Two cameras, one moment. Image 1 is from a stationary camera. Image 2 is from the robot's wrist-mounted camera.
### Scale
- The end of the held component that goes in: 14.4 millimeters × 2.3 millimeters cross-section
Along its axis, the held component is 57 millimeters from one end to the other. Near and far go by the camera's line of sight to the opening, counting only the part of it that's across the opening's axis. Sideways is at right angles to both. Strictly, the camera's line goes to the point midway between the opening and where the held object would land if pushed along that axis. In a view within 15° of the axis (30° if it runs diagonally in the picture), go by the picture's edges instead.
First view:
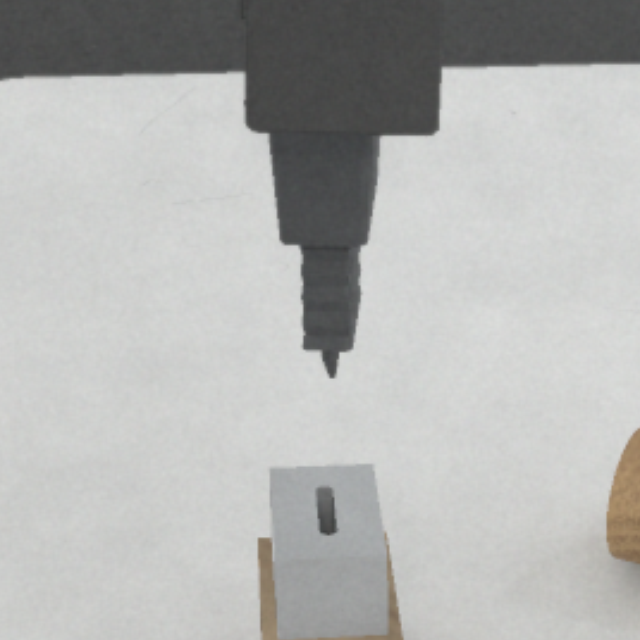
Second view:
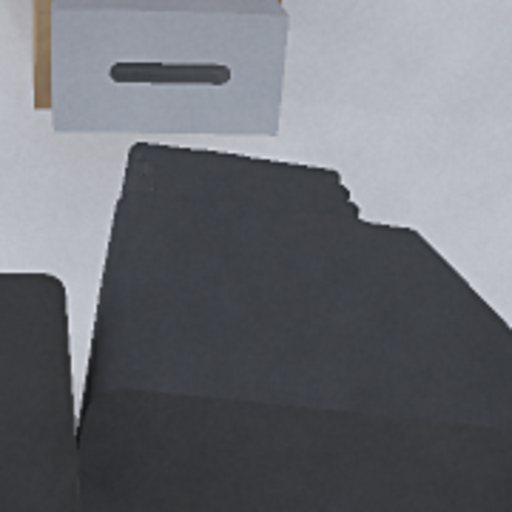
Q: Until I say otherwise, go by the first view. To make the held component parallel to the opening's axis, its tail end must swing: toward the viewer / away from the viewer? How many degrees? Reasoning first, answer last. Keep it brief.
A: Tip at (333, 369)
30 mm back along its center line: (329, 170)
If it were straight, that would be at (329, 170)
The difference has a component of 0.0 px away from the viewer
At about 2.57 px/mm, that's 0.0 / 2.57 = 0.0 mm
Its tail end leans asin(0.0 / 30) = 0° that way
Answer: 0 degrees
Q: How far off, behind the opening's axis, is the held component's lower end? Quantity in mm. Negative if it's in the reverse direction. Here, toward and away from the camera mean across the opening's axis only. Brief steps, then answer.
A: The first view: tip at (333, 369), opening at (326, 510)
The second view: tip at (219, 156), opening at (170, 73)
Let g be the gap along the axis, d the offset away from the first view's camera, and s the offset to the right in the first view
s ≈ 1.4 mm
In the first view it looks 20.0 mm out along the axis: 0.88 g + 0.48 d = 20.0
In the second view it looks 1.9 mm across the axis (right is positive): 0.91 d - 0.42 s = 1.9
Solving: g = 21.2 mm, d = 2.7 mm
Answer: 2.7
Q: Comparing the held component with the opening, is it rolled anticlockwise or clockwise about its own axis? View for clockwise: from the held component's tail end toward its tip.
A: clockwise
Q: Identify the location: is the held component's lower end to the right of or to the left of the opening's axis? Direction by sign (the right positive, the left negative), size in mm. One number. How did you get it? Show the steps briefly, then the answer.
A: Tip at (333, 369), opening at (326, 510)
Gap along the axis ≈ 21.4 mm
Pushed straight in, it lands at (335, 500)
Its miss has a component of 9.9 px to the right
Scale that way ≈ 6.9 px/mm
Offset = 9.9 / 6.9 = 1.4 mm
Answer: 1.4
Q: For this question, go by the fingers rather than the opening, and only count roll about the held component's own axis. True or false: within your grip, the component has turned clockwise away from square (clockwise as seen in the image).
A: True
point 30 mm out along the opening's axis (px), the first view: (322, 321)
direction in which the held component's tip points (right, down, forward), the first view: [-0.04, 0.88, 0.47]
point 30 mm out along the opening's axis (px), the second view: (207, 175)
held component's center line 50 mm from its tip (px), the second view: (329, 449)
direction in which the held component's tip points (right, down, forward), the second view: [0.00, -0.55, 0.83]
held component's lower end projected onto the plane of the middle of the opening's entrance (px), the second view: (191, 86)
